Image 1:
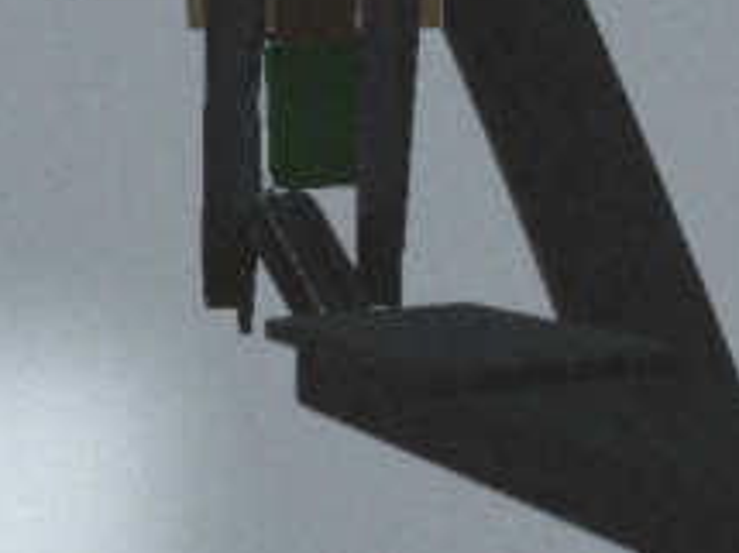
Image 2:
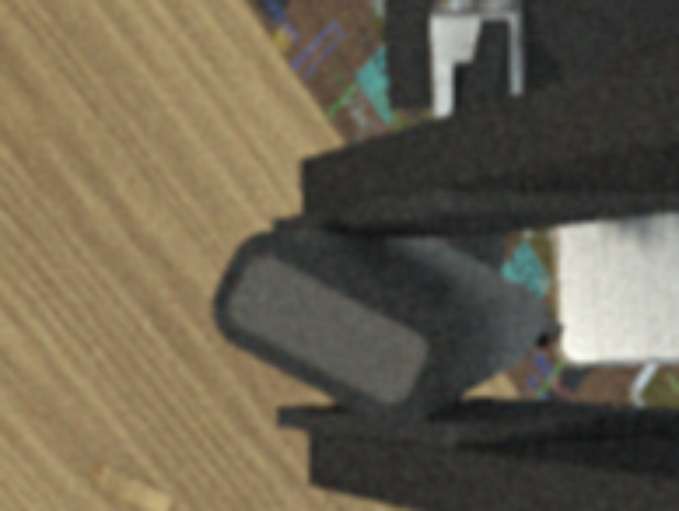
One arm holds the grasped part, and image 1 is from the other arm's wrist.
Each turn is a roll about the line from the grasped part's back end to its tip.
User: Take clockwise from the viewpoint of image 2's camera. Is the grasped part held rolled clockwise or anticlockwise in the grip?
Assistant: clockwise
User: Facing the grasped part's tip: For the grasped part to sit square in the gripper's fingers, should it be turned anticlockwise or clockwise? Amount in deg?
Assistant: 29° clockwise
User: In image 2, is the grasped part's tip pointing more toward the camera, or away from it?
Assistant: away
